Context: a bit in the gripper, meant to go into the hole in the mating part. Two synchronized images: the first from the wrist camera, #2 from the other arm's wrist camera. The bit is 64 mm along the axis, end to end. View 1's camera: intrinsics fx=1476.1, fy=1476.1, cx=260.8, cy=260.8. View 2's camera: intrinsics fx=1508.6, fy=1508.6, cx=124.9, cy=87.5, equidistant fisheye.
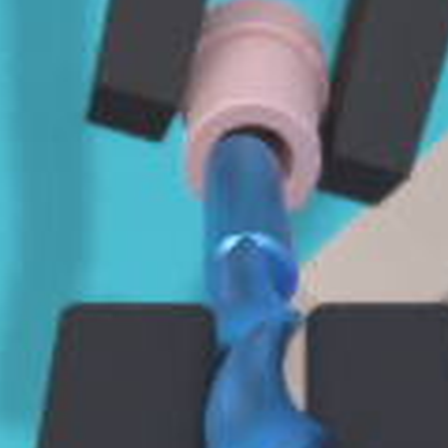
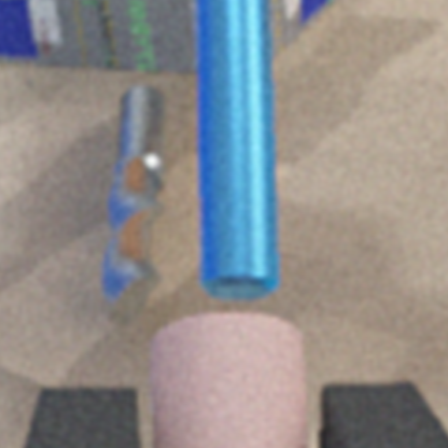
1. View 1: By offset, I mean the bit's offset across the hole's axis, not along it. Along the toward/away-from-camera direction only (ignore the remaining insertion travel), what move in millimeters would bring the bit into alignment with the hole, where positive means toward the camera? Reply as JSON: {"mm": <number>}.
{"mm": -1.2}
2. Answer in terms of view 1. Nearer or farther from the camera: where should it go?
farther
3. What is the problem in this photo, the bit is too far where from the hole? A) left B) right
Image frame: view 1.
A
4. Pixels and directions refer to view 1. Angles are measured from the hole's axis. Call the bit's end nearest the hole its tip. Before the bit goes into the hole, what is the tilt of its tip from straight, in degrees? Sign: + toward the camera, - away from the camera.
-8°
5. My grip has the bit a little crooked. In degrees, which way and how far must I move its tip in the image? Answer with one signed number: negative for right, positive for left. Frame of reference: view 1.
-2°
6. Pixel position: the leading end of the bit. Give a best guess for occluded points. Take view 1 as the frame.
(241, 170)
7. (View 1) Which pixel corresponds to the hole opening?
(251, 164)
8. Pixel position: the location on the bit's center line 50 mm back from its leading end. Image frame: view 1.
(263, 409)
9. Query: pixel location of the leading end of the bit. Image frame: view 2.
(240, 293)
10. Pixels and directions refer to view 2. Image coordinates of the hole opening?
(226, 339)
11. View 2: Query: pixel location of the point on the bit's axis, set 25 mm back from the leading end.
(233, 27)
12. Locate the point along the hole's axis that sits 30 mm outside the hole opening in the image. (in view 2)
(213, 41)
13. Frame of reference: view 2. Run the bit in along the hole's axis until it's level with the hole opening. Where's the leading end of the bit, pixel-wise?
(241, 335)
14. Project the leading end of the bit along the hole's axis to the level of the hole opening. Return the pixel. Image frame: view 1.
(241, 152)
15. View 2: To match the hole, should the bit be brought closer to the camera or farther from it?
Farther
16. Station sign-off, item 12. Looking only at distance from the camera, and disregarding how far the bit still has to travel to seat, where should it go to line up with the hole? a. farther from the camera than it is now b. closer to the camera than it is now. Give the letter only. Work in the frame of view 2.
a
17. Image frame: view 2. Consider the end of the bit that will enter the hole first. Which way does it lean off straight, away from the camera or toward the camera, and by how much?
Away from the camera, 8°
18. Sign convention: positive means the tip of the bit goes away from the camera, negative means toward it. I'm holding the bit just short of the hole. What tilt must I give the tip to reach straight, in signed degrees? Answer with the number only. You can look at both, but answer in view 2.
-8
